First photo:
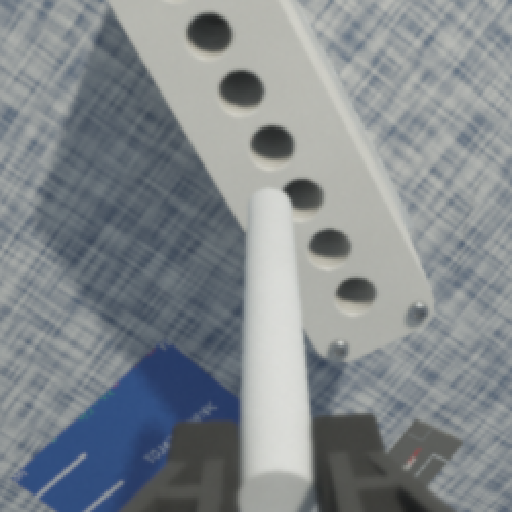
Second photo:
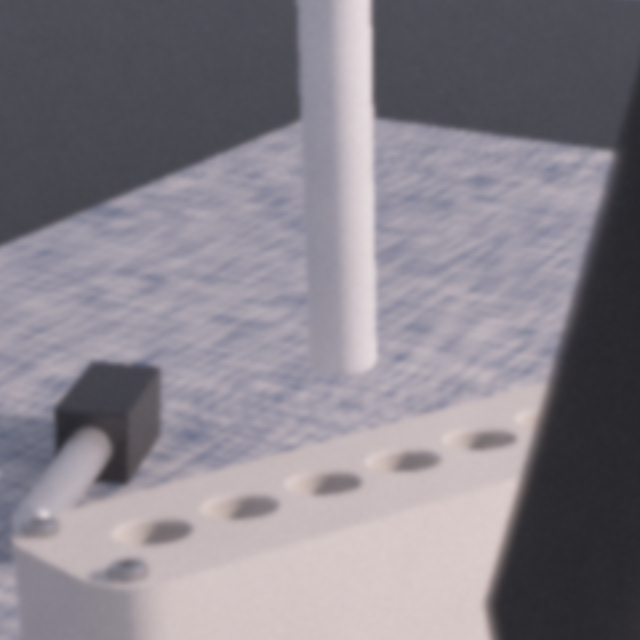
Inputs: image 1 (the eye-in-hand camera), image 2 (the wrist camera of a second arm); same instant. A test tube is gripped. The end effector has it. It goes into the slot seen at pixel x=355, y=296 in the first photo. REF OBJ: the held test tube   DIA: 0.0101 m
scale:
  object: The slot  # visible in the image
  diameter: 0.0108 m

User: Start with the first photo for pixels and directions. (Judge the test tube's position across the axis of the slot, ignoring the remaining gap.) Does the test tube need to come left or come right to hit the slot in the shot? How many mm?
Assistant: Right, 17 mm
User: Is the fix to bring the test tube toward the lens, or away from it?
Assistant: Away from the lens, 35 mm.
